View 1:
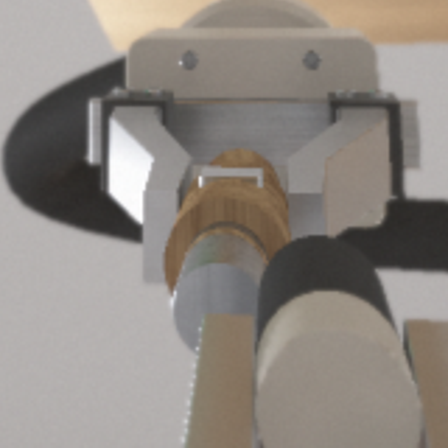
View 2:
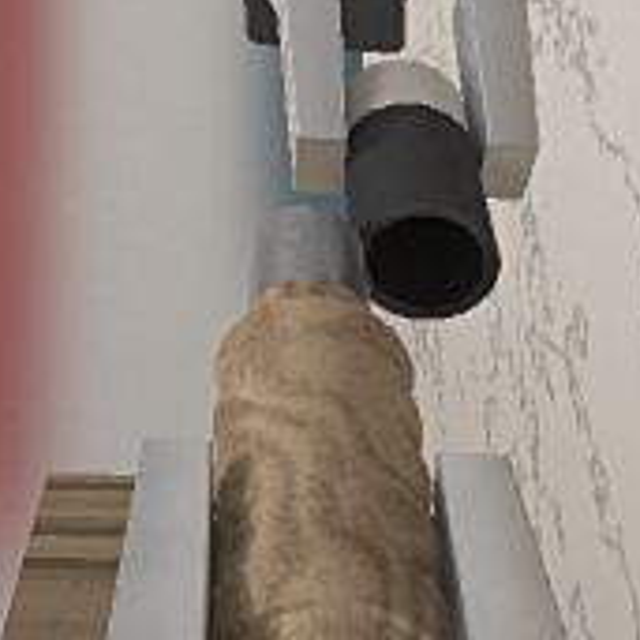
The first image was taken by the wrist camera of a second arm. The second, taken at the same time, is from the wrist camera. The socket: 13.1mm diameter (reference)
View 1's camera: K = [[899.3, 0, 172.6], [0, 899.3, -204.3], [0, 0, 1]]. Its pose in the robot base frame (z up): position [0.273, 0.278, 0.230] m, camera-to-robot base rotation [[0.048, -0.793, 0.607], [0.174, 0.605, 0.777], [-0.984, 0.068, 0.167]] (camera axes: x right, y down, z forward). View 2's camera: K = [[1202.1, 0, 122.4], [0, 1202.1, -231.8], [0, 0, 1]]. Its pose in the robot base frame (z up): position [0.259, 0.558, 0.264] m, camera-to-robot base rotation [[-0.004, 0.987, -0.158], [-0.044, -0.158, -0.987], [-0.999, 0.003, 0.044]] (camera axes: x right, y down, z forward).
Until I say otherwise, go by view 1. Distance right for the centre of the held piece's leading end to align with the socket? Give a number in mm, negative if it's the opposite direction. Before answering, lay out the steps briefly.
Leading end at [219, 312], socket at [321, 301]
Gap along the axis ≈ 0.3 mm
Pushed straight in, it lands at [219, 313]
Its miss has a component of 102.6 px left
Scale that way ≈ 7.62 px/mm
Offset = 102.6 / 7.62 = 13.5 mm
So: 13.5
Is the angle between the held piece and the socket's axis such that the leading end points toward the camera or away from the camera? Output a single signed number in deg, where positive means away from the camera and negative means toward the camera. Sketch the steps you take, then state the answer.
Leading end at [219, 312]
50 mm back along its center line: [237, 208]
If it were straight, that would be at [233, 201]
The difference has a component of 6.0 px away from the camera
At about 5.63 px/mm, that's 6.0 / 5.63 = 1.1 mm
Its tail end leans asin(1.1 / 50) = 1° that way, so its leading end points toward the camera
So: -1
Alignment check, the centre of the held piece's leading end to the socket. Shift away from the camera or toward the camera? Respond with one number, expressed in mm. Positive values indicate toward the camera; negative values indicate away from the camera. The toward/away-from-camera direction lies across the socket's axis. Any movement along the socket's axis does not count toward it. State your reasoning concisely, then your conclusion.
View 1: leading end at [219, 312], socket at [321, 301]
View 2: leading end at [305, 249], socket at [426, 265]
Let g be the gap along the axis, d the offset away from view 1's camera, and s the offset to the right in view 1
s ≈ -13.5 mm
In view 1 it looks -0.1 mm out along the axis: 0.35 g - 0.93 d - 0.13 s = -0.1
In view 2 it looks -2.8 mm out along the axis: 0.67 g - 0.73 d + 0.11 s = -2.8
Solving: g = 0.4 mm, d = 2.1 mm
So: 2.1
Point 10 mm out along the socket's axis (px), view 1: [317, 272]
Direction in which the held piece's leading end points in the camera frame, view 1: [-0.12, -0.17, -0.98]
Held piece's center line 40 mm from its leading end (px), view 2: [327, 587]
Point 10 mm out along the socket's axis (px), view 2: [437, 334]
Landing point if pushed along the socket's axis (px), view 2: [305, 247]
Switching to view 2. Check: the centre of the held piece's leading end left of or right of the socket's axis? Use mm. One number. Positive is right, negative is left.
-13.3
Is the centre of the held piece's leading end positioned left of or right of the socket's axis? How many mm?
Left, 13.3 mm
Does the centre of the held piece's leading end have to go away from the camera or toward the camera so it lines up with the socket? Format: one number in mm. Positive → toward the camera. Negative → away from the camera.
-3.2
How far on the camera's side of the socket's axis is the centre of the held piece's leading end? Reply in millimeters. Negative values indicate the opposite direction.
3.2
